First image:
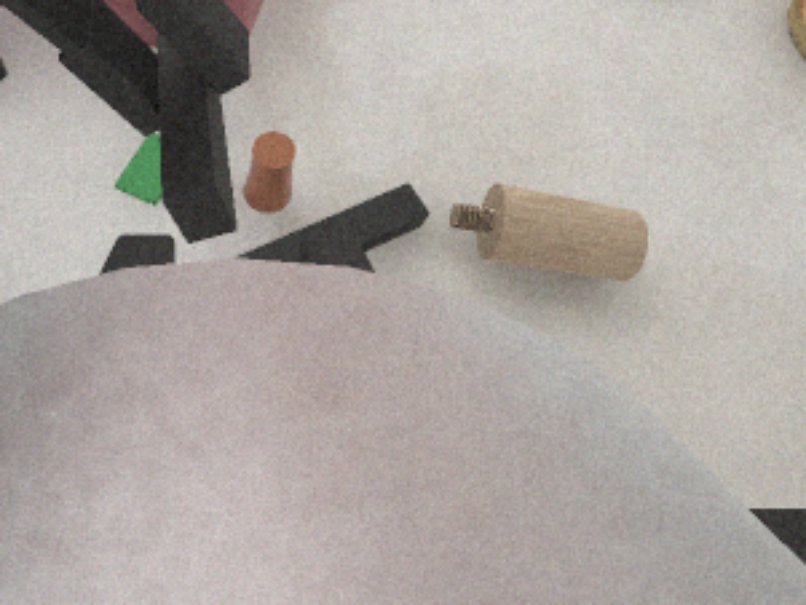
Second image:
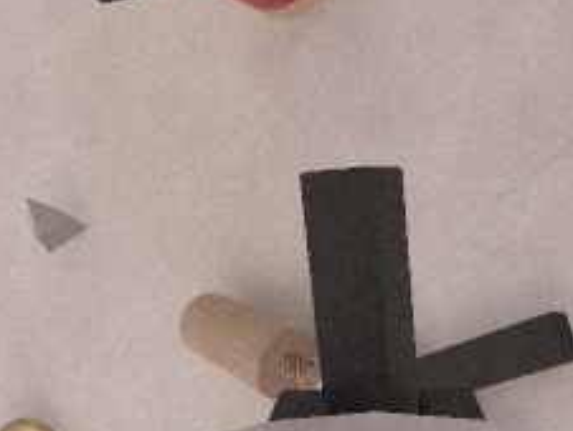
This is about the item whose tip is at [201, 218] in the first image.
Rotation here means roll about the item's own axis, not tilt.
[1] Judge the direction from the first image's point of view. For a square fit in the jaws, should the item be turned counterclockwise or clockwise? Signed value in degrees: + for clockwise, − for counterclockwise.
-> -18
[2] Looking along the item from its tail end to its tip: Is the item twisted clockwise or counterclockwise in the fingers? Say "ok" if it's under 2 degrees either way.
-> counterclockwise
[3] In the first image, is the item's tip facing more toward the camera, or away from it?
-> toward
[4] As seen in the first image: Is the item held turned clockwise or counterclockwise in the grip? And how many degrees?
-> clockwise, 18 degrees
